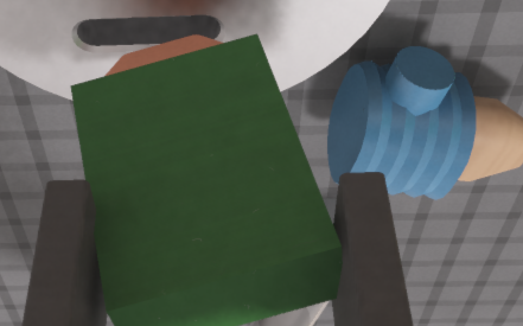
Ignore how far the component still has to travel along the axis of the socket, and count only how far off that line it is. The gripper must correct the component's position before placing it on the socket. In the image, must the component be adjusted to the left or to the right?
To the left

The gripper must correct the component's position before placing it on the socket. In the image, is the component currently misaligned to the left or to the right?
To the right

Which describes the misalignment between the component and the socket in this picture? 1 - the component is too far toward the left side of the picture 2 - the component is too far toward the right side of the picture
2

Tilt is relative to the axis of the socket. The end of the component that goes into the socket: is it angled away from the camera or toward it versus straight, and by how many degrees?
Away from the camera, 2°

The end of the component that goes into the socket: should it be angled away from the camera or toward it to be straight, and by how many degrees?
Toward the camera, 2°

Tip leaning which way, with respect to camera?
Away from the camera.

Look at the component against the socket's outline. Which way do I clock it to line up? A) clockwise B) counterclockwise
A

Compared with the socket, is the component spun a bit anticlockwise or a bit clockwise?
anticlockwise

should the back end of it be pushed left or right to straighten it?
left

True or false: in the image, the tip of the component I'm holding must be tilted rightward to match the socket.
True

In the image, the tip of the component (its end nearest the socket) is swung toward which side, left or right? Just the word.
left

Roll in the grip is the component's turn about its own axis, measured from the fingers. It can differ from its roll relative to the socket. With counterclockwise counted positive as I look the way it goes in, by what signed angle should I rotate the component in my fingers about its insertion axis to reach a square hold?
-7°

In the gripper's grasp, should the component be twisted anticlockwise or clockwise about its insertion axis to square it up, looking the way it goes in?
Clockwise
